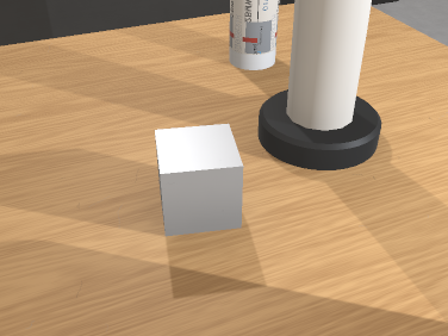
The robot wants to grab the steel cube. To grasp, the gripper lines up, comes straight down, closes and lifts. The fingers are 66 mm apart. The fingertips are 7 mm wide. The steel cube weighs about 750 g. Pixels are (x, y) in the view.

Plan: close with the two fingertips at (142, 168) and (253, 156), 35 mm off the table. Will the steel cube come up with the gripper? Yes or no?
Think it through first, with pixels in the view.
Way in: clear.
The fingers overlap it by 11 mm from their tips.
Width at the pads: 45 mm
Once gripped, the pads press on it head-on.
Weight: about 750 g
Center of mass: (197, 178), 1 mm horizontally from the middle of where it's gripped
The pads can hold that.
Answer: Yes
